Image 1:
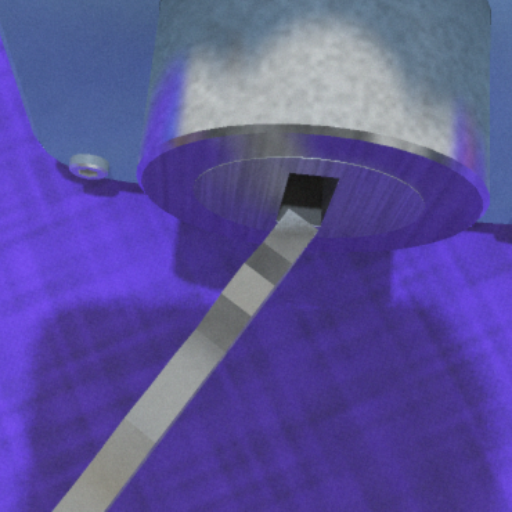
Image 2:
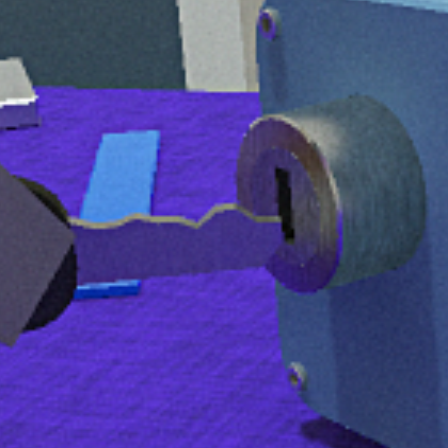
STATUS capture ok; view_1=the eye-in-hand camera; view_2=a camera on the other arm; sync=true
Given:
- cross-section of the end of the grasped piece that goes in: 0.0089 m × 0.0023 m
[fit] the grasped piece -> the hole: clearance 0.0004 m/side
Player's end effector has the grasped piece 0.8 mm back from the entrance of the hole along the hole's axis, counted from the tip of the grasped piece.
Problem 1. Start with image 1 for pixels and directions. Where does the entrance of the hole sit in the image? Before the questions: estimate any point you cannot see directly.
(305,200)

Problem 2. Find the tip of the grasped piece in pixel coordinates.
(300,224)

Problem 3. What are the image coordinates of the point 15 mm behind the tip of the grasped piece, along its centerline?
(164,401)

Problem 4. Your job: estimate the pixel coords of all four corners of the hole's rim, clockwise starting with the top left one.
(289,171), (340,177), (320,226), (276,220)

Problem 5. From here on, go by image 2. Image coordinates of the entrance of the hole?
(285,206)

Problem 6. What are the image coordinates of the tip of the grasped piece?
(281,228)

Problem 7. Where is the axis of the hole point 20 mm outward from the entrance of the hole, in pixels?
(146,243)

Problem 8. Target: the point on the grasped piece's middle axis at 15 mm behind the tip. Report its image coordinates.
(160,240)

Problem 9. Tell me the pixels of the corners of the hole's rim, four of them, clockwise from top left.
(275,166), (289,170), (295,246), (280,241)

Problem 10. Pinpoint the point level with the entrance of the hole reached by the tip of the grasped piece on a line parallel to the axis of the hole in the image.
(286,227)

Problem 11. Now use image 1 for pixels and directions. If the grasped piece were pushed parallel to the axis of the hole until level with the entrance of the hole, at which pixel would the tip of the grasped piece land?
(301,213)

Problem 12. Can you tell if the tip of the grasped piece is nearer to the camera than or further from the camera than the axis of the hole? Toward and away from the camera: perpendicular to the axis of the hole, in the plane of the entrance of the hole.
Further

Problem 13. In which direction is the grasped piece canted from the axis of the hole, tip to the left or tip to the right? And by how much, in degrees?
31° right

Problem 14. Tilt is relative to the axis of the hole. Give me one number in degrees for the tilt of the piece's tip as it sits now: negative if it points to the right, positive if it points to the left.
-31°

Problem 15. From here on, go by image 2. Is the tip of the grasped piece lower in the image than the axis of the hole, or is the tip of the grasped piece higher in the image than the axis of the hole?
Lower
